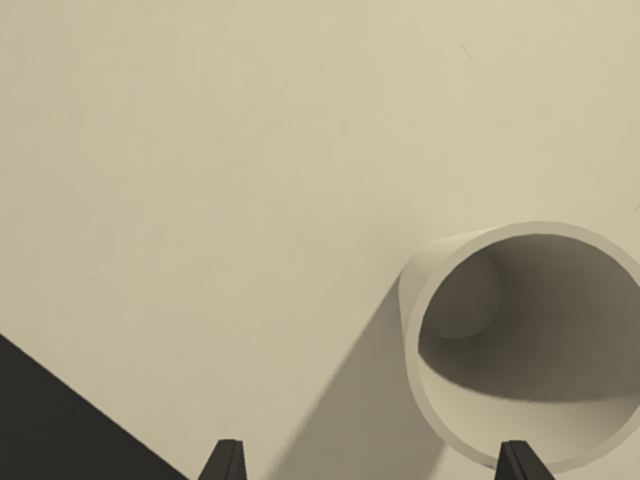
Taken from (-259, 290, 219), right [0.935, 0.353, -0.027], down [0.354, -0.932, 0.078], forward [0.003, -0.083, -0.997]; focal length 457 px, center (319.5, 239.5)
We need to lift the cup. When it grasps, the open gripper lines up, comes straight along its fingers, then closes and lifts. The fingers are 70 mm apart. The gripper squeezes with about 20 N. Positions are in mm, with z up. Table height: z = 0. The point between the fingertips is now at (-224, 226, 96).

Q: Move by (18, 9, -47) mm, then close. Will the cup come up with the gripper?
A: No

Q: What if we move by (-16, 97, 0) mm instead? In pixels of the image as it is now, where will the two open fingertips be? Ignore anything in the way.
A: (312, 113) and (581, 109)

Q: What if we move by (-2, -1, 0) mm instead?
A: (239, 461) and (489, 463)
